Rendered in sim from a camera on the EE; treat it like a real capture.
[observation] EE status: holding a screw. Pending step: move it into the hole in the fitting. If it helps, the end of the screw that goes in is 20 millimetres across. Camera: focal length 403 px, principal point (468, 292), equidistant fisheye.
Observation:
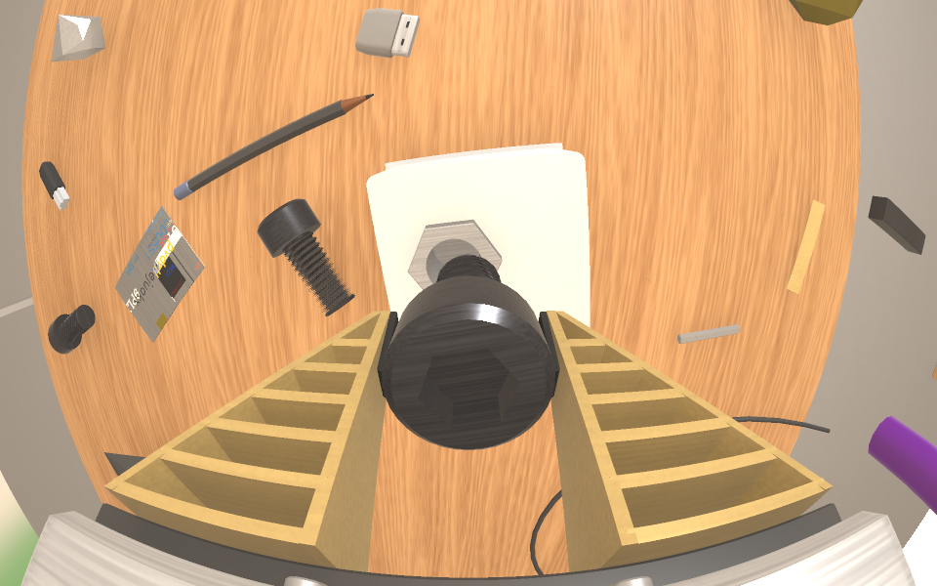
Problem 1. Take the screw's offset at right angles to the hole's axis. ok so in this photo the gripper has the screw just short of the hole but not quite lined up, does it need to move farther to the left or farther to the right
farther to the left
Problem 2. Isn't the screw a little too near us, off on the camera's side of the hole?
Yes
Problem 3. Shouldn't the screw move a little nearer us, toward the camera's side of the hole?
No
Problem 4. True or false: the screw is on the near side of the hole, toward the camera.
True
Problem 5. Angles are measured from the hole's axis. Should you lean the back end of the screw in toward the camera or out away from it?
away
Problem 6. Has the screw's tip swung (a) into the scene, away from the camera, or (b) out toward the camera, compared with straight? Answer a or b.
a
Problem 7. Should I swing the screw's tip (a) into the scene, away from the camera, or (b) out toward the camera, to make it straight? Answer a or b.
b
